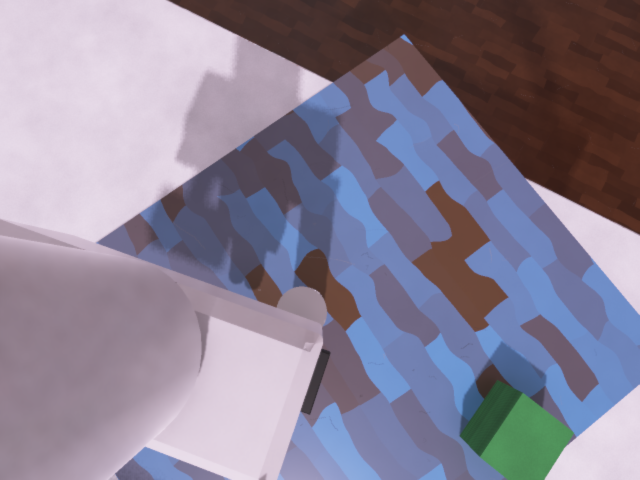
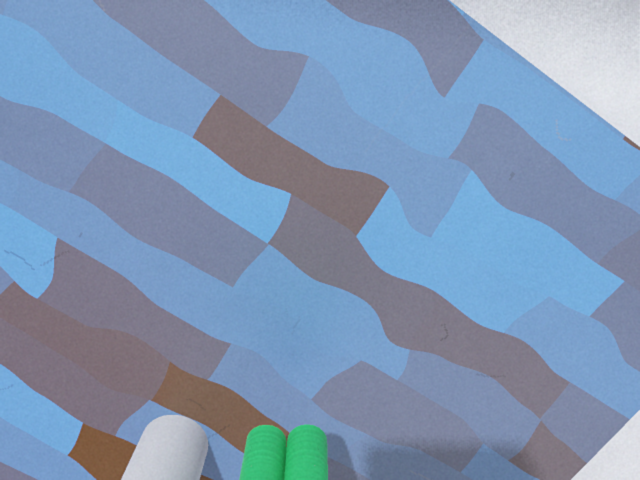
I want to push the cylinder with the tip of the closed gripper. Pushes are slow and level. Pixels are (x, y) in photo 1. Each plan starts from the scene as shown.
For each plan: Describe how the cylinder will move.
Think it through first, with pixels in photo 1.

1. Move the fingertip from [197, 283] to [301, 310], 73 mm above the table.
Center of mass: [305, 307]
The push is 73 mm up, and the edge of the base is 12 mm past the center of mass.
Tipping takes table friction over about 0.2, and most tables have more.
Answer: It starts to tip over.

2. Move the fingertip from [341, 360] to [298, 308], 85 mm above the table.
Center of mass: [305, 307]
The push is 85 mm up, and the edge of the base is 12 mm past the center of mass.
Tipping takes table friction over about 0.1, and most tables have more.
Answer: It starts to tip over.
